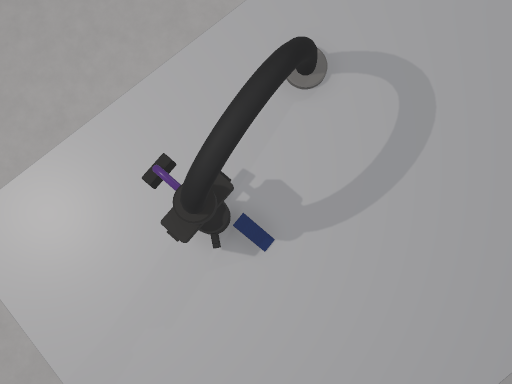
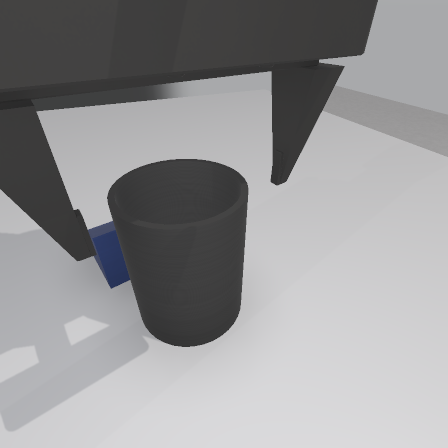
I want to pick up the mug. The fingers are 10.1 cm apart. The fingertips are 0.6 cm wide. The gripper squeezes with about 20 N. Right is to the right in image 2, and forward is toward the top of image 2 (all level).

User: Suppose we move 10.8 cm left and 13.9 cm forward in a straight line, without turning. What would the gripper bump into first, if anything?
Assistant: Nothing
